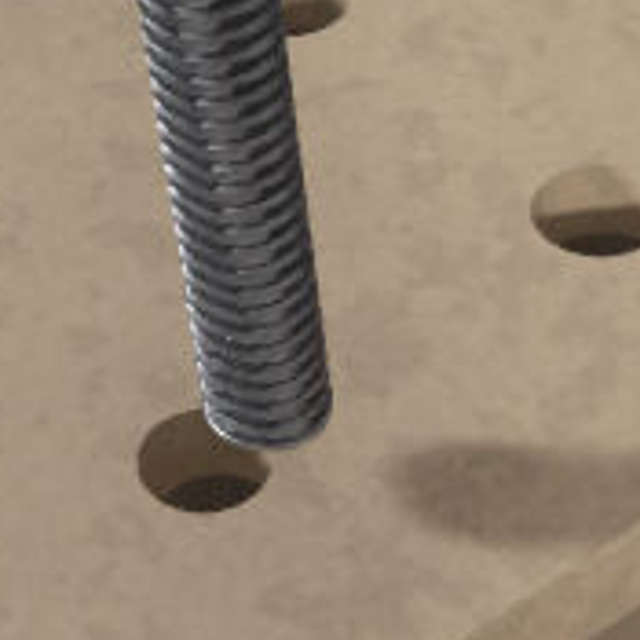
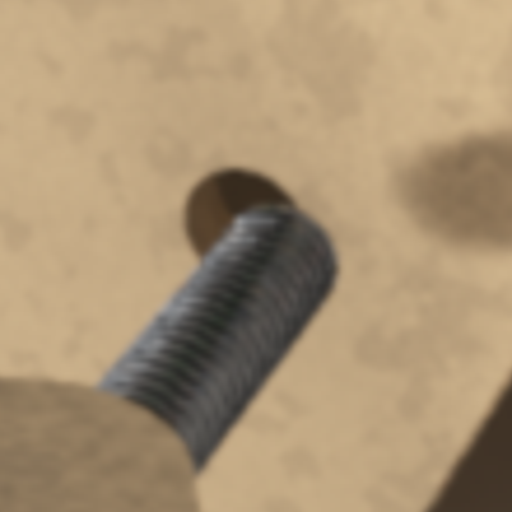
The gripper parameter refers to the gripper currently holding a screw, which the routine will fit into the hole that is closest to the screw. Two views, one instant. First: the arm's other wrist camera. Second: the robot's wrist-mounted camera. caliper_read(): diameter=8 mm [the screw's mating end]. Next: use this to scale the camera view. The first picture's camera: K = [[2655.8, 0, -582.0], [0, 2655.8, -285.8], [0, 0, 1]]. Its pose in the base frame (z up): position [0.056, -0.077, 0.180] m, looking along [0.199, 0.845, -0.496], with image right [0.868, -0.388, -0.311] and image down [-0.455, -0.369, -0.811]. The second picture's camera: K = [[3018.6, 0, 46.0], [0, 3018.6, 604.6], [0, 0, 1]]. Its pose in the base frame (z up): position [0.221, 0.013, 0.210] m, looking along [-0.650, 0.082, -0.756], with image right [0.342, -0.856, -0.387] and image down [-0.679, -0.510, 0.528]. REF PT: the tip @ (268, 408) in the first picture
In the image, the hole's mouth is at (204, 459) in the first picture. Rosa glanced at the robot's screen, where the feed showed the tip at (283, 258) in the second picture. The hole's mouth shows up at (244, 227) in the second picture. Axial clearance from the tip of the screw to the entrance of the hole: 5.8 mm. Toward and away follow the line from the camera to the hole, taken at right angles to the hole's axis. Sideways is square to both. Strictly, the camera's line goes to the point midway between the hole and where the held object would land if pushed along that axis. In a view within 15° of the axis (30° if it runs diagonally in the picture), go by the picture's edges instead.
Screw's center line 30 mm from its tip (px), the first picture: (213, 31)
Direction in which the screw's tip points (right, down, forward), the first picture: [0.26, 0.84, 0.48]
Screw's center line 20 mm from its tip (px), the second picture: (178, 390)
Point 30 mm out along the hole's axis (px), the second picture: (71, 448)
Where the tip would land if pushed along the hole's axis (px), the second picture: (312, 219)
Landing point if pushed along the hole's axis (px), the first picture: (282, 470)

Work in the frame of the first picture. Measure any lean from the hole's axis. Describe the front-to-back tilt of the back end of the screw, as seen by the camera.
Leaning away from the camera

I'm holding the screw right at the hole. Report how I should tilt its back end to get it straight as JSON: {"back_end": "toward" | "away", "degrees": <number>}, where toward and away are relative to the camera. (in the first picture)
{"back_end": "toward", "degrees": 2}

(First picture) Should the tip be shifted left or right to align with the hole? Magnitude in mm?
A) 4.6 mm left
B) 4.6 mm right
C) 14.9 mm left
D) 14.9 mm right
A

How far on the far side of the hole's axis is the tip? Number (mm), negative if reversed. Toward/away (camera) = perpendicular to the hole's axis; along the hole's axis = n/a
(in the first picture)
-1.8

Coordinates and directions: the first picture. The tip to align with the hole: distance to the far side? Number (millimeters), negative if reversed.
1.8

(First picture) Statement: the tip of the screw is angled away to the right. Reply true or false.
false

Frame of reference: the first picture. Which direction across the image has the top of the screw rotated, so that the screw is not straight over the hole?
Right
